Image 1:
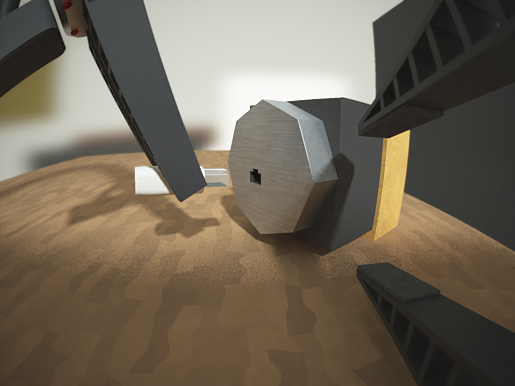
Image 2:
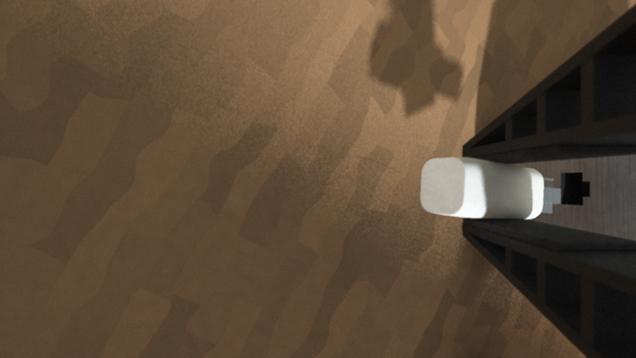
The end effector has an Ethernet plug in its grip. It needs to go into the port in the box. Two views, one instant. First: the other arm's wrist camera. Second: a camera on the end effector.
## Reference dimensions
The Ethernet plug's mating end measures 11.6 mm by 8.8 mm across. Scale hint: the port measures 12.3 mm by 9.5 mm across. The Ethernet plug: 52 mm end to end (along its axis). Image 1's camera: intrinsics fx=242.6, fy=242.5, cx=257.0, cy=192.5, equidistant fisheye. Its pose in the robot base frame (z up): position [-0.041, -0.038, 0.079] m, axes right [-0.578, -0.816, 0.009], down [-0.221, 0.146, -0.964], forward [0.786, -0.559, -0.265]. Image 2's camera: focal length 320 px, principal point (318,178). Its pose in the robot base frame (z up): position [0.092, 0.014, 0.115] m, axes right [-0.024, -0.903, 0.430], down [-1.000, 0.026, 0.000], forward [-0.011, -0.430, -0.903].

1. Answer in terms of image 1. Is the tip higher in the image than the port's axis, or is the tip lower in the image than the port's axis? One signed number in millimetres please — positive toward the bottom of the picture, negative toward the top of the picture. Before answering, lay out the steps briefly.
Tip at (225,178), port at (255,177)
Gap along the axis ≈ 22.7 mm
Pushed straight in, it lands at (256,174)
Its miss has a component of 3.1 px toward the top of the picture
Scale that way ≈ 1.55 px/mm
Offset = 3.1 / 1.55 = 2.0 mm
So: -2.0
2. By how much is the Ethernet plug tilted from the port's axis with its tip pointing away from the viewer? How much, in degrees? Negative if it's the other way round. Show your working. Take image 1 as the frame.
If it were straight, the Ethernet plug would be seen about 63° from end-on
It's seen about 68° from end-on
Its rear end leans 68 - 63 = 5° away from the viewer, so its tip points toward the viewer
So: -5
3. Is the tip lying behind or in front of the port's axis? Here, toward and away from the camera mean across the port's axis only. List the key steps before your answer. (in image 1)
Image 1: tip at (225,178), port at (255,177)
Image 2: tip at (542,195), port at (571,188)
Let g be the gap along the axis, d the offset away from image 1's camera, and s the offset downward in image 1
s ≈ -2.0 mm
In image 1 it looks 17.7 mm out along the axis: 0.83 g + 0.56 d = 17.7
In image 2 it looks 1.6 mm across the axis (down is positive): -0.99 d + 0.13 s = 1.6
Solving: g = 22.6 mm, d = -1.9 mm
So: in front
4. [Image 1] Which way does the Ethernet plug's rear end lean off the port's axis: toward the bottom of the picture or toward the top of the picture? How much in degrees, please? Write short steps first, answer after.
Tip at (225,178)
50 mm back along its center line: (138,180)
If it were straight, that would be at (140,190)
The difference has a component of 10.2 px toward the top of the picture
At about 1.92 px/mm, that's 10.2 / 1.92 = 5.3 mm
Its rear end leans asin(5.3 / 50) = 6° that way, so its tip points toward the bottom of the picture
So: up, 6°
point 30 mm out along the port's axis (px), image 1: (213,183)
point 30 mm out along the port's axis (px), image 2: (521,192)
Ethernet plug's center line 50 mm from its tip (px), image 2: (446,186)
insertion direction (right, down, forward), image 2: [0.90, -0.03, 0.43]
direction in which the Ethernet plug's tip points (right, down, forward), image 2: [0.86, 0.08, 0.50]
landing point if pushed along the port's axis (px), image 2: (578,192)
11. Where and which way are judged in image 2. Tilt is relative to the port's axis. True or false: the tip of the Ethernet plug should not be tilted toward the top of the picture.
False
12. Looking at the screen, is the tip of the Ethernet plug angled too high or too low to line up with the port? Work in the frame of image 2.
Too low
